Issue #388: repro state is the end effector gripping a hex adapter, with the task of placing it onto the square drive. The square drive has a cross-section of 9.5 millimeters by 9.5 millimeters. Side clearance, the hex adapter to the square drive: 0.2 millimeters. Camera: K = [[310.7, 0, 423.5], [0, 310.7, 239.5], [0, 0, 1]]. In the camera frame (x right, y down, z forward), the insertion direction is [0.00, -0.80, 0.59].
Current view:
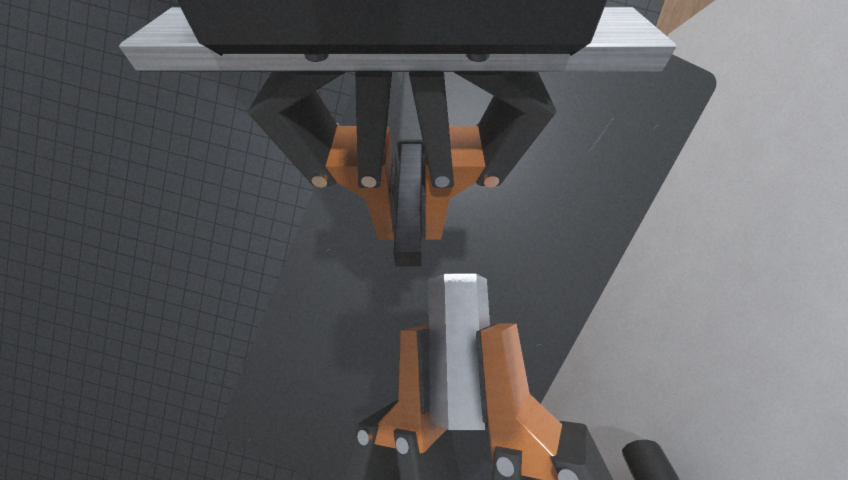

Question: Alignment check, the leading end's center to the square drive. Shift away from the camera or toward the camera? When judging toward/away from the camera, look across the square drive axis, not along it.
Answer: Toward
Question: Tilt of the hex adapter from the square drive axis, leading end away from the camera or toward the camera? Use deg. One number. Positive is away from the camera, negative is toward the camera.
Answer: -19
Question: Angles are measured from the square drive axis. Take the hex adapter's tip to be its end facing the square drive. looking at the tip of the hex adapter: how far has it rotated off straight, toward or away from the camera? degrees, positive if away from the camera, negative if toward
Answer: -19°
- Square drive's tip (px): (407, 259)
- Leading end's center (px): (457, 278)
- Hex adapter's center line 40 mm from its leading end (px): (462, 402)
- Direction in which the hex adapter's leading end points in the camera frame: [-0.01, -0.95, 0.30]
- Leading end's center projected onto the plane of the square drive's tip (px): (456, 269)
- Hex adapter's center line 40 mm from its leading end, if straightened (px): (466, 402)
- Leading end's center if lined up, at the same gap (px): (407, 268)
